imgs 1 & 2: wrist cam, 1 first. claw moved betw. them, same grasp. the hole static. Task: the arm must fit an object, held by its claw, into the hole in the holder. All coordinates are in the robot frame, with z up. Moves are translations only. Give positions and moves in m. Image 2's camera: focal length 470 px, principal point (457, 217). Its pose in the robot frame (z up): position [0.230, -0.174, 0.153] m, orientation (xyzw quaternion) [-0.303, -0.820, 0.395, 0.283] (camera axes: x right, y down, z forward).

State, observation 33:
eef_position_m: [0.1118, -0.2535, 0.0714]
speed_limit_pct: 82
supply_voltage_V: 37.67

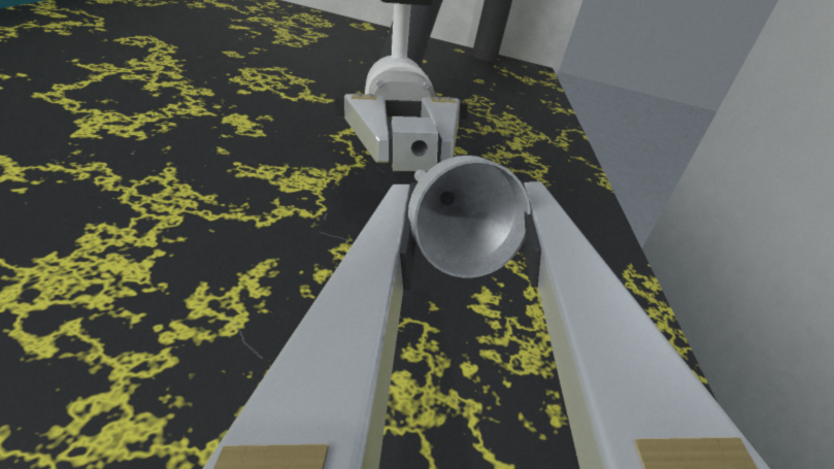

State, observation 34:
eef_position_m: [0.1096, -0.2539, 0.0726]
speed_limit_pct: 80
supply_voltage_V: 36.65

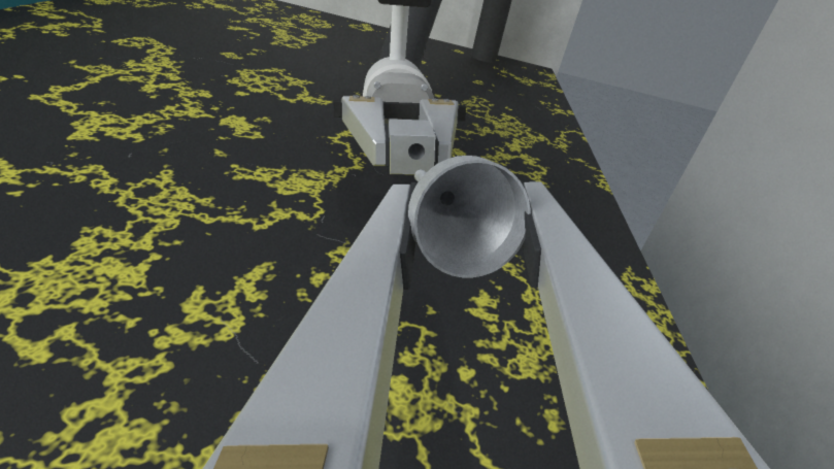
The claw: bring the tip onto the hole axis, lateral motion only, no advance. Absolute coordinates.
[0.1098, -0.2553, 0.0771]

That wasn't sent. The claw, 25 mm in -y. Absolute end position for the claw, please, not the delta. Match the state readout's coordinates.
[0.1096, -0.2789, 0.0726]
